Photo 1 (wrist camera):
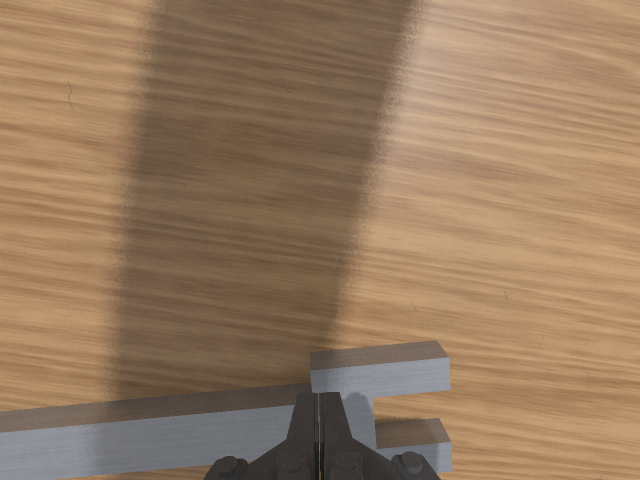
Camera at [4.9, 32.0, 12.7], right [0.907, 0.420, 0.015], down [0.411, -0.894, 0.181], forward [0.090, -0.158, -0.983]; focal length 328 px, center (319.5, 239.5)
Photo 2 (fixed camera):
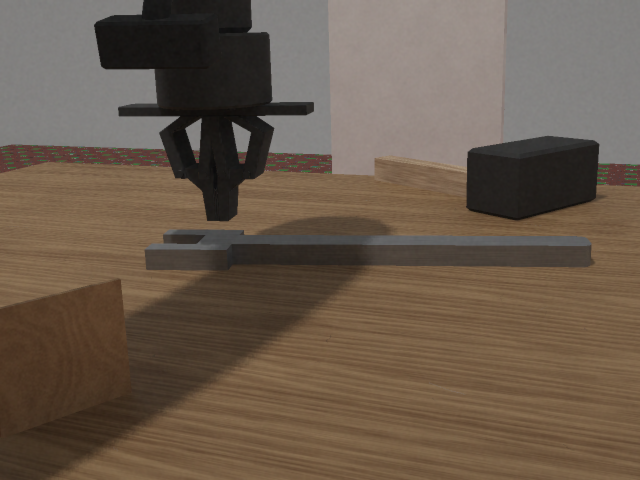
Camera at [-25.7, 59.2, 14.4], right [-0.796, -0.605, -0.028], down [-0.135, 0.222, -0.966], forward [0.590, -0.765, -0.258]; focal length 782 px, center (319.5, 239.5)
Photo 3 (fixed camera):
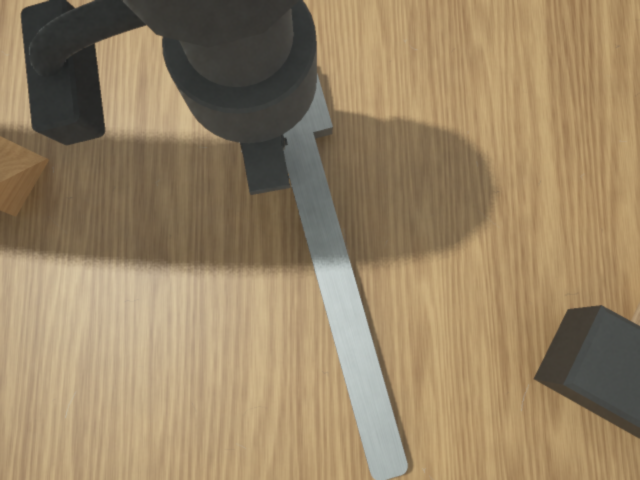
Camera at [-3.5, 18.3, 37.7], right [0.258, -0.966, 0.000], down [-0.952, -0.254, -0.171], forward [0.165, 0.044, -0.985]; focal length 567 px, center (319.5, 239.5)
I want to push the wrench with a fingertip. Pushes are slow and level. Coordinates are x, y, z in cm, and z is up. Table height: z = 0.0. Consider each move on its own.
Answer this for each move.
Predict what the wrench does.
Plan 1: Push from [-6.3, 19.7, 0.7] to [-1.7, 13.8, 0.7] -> It slides, and turns counterclockwise by about 20° (seen from above).
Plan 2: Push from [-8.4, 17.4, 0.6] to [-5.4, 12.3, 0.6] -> It slides, and turns counterclockwise by about 15° (seen from above).
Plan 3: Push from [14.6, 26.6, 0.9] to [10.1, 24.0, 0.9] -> It slides along with almost no turn.
